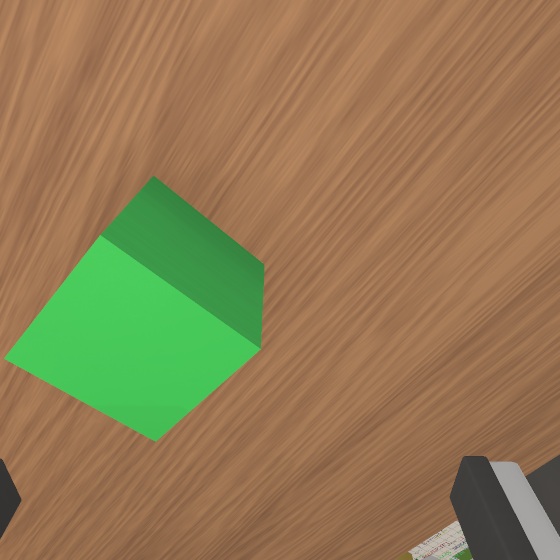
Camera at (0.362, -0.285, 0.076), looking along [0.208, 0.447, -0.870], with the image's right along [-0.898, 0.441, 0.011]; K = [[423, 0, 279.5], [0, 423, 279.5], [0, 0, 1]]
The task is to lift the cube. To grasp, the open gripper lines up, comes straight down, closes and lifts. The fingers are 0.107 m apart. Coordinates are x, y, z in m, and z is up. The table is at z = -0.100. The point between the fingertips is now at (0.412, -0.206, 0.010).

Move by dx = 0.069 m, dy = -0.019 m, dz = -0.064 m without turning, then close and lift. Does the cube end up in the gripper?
No

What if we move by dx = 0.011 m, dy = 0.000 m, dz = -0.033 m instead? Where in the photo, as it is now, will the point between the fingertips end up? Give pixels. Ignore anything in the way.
(214, 394)

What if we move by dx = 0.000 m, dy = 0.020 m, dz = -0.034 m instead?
(272, 419)

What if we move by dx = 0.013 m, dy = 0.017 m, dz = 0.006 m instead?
(222, 549)

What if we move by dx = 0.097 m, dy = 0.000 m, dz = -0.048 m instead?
(27, 439)

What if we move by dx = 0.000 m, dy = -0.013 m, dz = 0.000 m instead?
(208, 446)

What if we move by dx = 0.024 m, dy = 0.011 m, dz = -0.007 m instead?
(181, 502)

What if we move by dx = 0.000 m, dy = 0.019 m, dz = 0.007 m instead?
(269, 544)

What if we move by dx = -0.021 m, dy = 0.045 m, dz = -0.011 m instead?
(372, 510)
